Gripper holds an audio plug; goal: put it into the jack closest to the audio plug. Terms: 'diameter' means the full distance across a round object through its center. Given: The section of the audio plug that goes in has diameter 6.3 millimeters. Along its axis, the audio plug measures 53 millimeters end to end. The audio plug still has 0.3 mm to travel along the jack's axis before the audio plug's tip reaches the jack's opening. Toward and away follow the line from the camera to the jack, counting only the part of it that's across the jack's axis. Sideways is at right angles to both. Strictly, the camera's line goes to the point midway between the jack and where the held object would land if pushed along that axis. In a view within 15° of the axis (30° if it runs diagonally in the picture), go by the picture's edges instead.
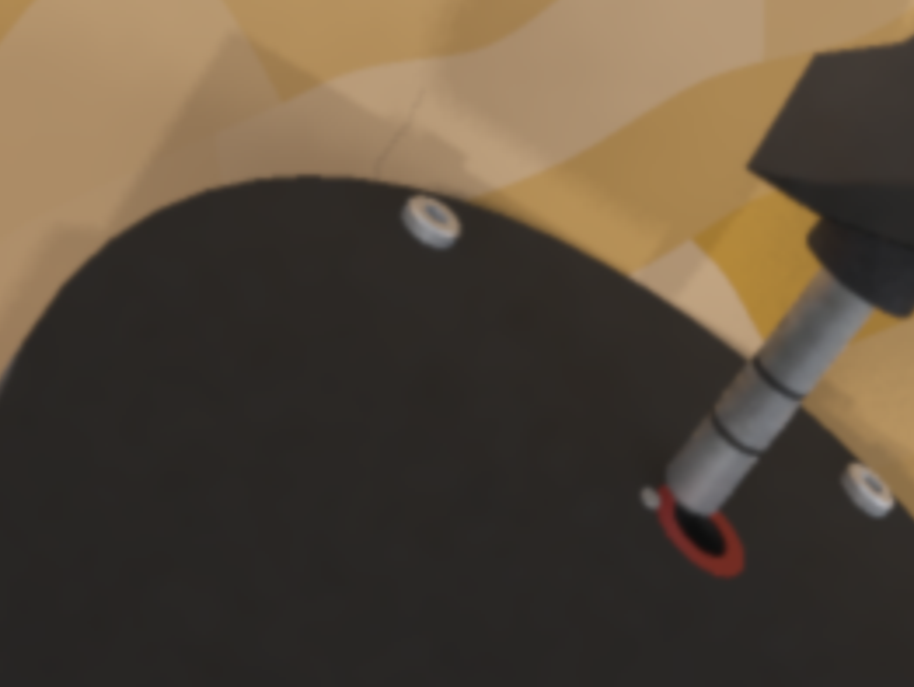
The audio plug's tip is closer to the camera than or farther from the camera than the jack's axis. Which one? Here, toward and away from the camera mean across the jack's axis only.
Farther

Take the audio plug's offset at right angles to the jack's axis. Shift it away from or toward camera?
Toward
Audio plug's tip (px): [686, 495]
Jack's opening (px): [699, 529]
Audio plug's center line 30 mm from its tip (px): [858, 274]
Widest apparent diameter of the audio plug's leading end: 45 px
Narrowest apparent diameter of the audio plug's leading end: 21 px
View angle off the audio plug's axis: 61°
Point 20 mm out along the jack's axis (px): [823, 387]
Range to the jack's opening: 12.7 cm
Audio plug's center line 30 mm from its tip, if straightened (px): [870, 282]
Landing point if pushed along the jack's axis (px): [685, 497]
